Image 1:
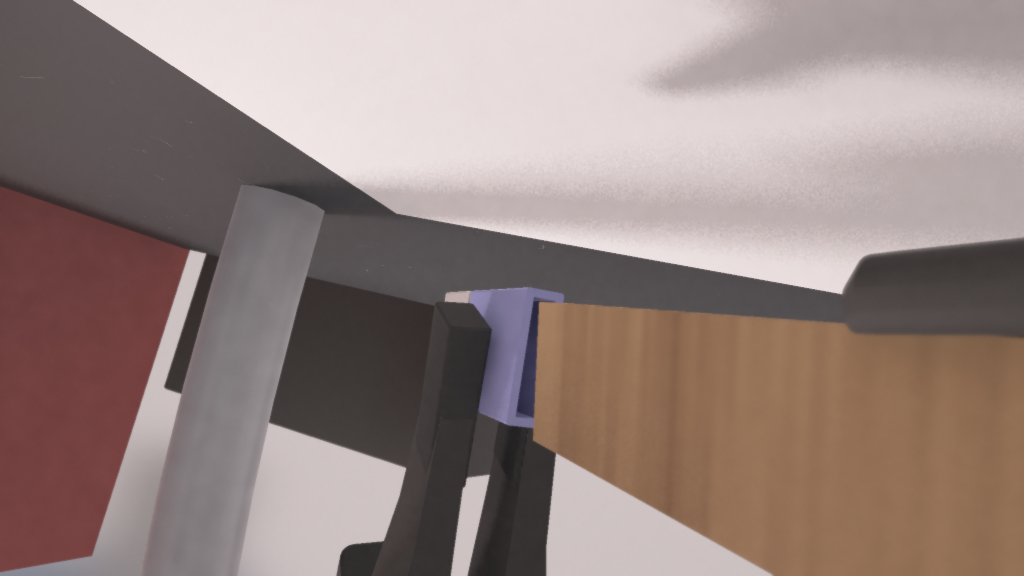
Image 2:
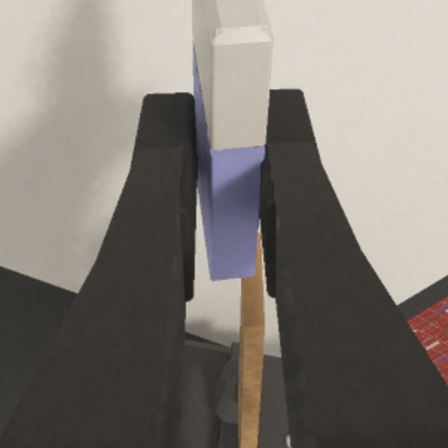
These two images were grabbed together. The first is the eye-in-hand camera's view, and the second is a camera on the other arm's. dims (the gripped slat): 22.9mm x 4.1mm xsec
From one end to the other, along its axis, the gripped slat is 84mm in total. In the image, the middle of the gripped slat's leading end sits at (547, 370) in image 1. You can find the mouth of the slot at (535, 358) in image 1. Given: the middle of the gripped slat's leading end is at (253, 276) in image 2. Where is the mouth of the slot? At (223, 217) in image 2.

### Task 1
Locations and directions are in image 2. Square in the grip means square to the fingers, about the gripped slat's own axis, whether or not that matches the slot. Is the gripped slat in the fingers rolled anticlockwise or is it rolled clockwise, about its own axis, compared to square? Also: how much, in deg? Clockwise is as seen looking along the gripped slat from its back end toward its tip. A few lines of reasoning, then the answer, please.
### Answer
Across its tip, its midline runs from (243, 276) to (262, 276)
Square in the fingers, that would run from (243, 275) to (262, 278)
So it's rolled about 9° clockwise
Answer: clockwise, 9°
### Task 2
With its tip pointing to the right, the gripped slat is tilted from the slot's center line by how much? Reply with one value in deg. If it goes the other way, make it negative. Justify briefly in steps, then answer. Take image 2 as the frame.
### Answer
Tip at (253, 276)
50 mm back along its center line: (248, 388)
If it were straight, that would be at (245, 382)
The difference has a component of 3.4 px to the right
At about 3.91 px/mm, that's 3.4 / 3.91 = 0.9 mm
Its back end leans asin(0.9 / 50) = 1° that way, so its tip points to the left
Answer: -1
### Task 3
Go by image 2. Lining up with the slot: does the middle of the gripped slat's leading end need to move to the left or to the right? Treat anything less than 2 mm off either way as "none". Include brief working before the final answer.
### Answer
Tip at (253, 276), slot at (223, 217)
Gap along the axis ≈ 19.7 mm
Pushed straight in, it lands at (257, 221)
Its miss has a component of 34.4 px to the right
Scale that way ≈ 5.19 px/mm
Offset = 34.4 / 5.19 = 6.6 mm
Answer: left
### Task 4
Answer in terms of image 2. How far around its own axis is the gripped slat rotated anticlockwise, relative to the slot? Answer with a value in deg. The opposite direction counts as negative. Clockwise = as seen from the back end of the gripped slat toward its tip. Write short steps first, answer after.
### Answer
Across its tip, its midline runs from (243, 276) to (262, 276)
Matched to the slot, that would run from (243, 278) to (262, 275)
So it's rolled about 8° anticlockwise
Answer: 8
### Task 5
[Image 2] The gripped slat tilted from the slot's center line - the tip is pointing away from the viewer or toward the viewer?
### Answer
away
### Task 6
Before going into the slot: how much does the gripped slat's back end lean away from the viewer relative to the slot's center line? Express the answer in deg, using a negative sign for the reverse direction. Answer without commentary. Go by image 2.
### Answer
-2
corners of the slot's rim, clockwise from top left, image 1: (533, 296), (555, 300), (537, 419), (515, 417)
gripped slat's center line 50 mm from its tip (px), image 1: (748, 432)
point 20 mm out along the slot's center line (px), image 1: (583, 366)
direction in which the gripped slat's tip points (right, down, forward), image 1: [-0.34, -0.01, 0.94]
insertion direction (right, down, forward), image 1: [-0.36, 0.03, 0.93]
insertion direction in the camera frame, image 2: [0.03, -0.71, -0.70]
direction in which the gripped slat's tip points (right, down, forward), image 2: [0.01, -0.74, -0.68]
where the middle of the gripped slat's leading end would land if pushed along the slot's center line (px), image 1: (504, 362)
